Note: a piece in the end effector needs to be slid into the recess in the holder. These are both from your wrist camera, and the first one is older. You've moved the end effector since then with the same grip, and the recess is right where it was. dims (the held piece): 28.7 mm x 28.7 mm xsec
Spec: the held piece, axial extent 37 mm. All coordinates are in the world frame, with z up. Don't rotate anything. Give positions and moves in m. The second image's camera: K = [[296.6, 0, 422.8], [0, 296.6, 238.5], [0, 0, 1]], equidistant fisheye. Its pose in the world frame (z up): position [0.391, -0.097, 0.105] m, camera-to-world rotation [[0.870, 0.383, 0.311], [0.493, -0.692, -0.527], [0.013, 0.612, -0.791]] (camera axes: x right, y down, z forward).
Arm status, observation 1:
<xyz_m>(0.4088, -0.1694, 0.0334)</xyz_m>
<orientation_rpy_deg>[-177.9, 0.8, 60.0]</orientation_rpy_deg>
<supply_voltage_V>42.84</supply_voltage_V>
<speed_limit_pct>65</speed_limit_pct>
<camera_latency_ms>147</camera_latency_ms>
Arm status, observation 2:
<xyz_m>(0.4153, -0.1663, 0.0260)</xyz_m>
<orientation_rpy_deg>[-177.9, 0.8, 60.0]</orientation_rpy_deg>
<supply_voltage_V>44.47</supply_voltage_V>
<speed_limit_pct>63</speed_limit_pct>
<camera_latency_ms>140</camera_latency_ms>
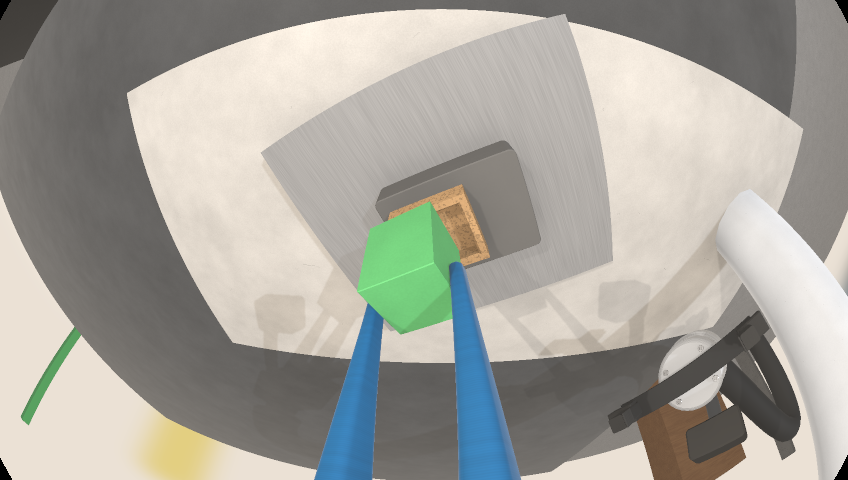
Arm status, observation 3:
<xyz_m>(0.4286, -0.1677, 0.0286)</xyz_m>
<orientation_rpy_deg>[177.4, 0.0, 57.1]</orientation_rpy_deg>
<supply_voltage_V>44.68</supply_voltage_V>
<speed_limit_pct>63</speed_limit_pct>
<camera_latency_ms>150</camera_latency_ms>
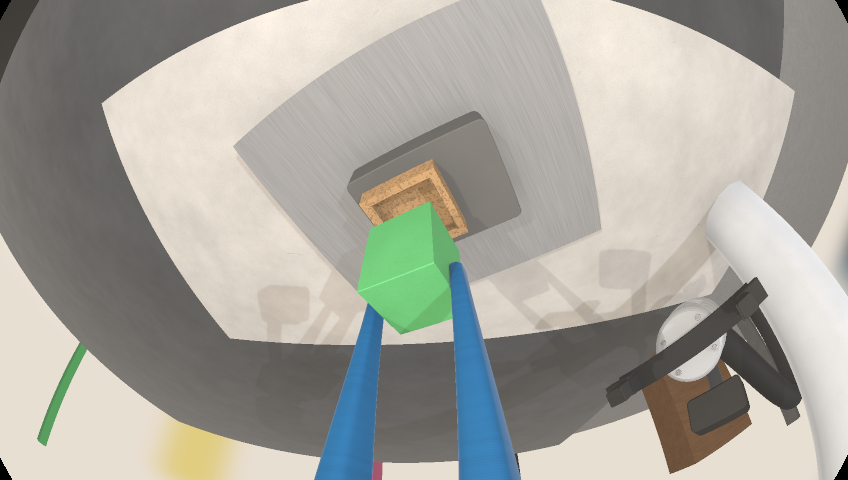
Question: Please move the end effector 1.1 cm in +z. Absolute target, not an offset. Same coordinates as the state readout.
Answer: (0.4286, -0.1677, 0.0396)

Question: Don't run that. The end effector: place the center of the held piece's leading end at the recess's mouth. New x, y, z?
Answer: (0.4281, -0.1674, 0.0130)

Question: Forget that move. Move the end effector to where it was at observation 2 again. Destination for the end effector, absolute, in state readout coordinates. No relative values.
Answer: (0.4153, -0.1663, 0.0260)
